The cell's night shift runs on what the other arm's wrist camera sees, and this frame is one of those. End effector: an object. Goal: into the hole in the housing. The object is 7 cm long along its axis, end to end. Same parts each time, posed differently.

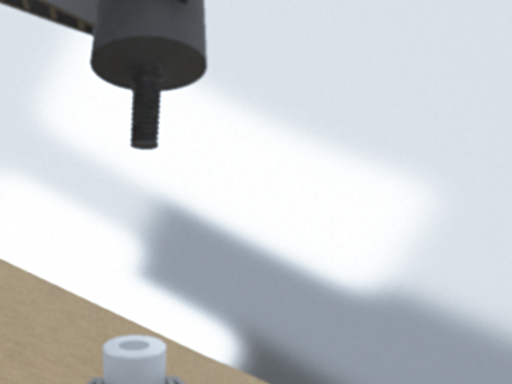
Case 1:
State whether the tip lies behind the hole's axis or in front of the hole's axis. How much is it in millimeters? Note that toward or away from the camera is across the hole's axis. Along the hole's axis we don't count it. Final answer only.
behind, 0.3 mm
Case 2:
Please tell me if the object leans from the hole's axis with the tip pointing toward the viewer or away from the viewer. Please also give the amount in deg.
toward, 4.0 degrees
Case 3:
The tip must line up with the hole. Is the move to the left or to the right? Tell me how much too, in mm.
left, 3.5 mm
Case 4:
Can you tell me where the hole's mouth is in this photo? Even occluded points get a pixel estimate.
(134, 345)
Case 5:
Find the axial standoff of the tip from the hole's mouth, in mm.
51.9 mm

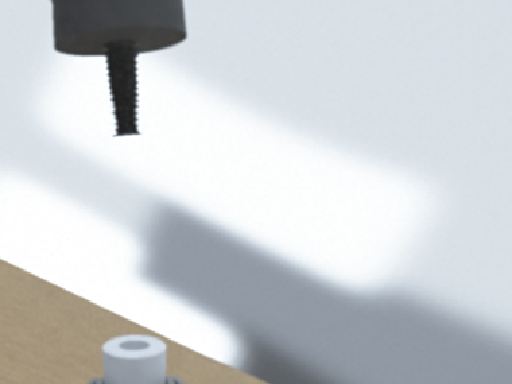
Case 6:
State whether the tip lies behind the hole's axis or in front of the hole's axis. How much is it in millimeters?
in front, 4.9 mm
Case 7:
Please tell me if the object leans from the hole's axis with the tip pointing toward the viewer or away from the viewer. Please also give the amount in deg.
away, 12.8 degrees
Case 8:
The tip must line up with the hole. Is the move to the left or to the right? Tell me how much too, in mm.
right, 0.6 mm
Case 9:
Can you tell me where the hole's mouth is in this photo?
(134, 345)
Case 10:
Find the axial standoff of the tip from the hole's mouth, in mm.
53.5 mm

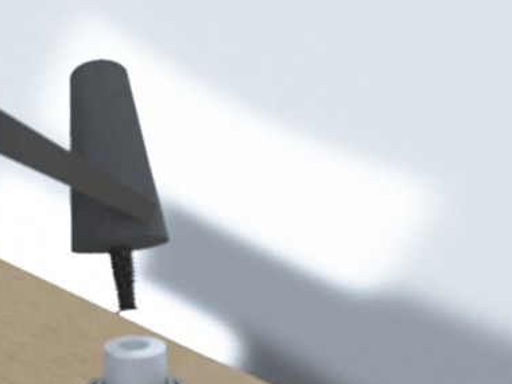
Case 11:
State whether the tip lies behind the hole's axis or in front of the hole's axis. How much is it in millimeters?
behind, 5.3 mm
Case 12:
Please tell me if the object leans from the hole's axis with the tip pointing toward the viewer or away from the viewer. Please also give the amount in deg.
toward, 13.0 degrees
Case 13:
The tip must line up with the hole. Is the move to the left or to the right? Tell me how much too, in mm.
right, 1.6 mm
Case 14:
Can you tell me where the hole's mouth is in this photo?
(134, 345)
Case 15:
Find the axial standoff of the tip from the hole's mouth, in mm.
8.1 mm

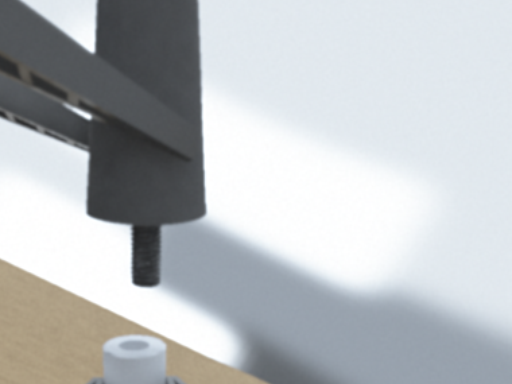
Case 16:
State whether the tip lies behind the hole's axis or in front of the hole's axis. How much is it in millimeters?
in front, 2.8 mm
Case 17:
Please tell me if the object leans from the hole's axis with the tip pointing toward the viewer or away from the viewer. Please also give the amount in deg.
away, 13.4 degrees
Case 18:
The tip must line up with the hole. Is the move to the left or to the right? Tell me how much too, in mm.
left, 3.3 mm
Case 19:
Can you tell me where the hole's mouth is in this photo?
(134, 345)
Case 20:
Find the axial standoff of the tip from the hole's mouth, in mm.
17.8 mm

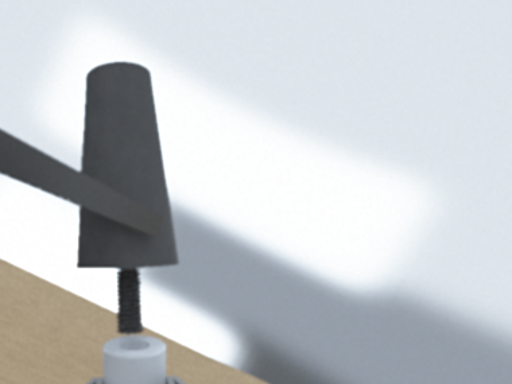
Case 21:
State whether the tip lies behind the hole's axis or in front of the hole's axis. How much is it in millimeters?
behind, 4.5 mm
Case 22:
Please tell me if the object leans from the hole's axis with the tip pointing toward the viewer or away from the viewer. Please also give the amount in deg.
toward, 4.5 degrees
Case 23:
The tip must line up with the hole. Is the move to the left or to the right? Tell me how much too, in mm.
right, 1.0 mm
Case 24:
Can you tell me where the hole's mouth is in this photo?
(134, 345)
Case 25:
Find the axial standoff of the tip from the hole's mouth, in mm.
2.5 mm

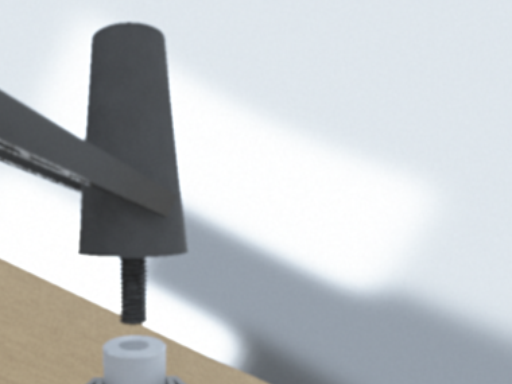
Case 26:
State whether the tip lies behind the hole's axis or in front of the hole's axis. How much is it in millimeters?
0.0 mm
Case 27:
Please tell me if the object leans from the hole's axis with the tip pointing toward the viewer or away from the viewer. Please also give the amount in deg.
0.0 degrees
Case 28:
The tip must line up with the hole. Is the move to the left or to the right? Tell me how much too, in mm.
0.0 mm
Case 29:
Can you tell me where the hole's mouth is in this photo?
(134, 345)
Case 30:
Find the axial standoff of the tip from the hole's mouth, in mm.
6.8 mm

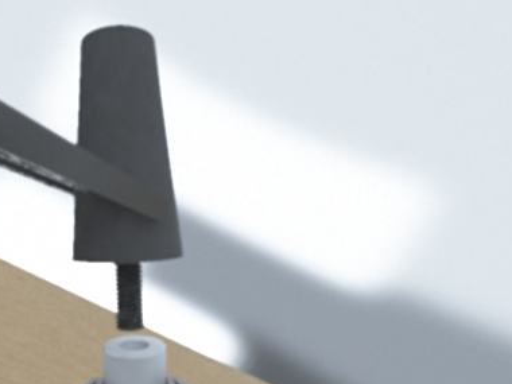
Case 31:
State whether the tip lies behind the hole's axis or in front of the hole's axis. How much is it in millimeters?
in front, 1.9 mm
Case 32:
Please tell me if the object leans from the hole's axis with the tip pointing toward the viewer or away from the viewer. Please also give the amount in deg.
toward, 0.6 degrees
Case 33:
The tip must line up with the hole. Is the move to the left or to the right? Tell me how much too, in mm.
right, 0.9 mm
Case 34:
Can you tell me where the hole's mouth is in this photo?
(134, 345)
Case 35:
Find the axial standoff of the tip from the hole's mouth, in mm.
5.6 mm

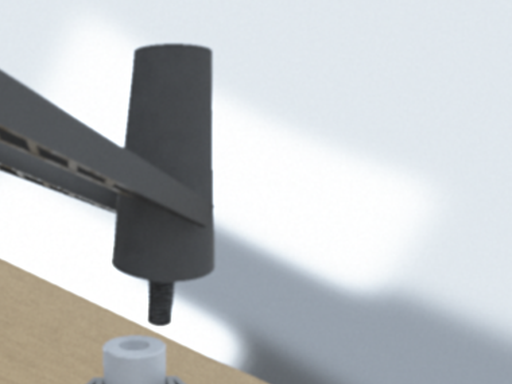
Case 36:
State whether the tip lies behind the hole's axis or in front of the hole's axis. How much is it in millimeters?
behind, 10.1 mm
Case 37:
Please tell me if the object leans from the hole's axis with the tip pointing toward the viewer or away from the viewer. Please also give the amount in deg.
away, 12.7 degrees
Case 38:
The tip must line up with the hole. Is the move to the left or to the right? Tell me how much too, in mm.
left, 7.3 mm
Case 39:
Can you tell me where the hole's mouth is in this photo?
(134, 345)
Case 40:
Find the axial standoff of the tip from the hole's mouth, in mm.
3.7 mm
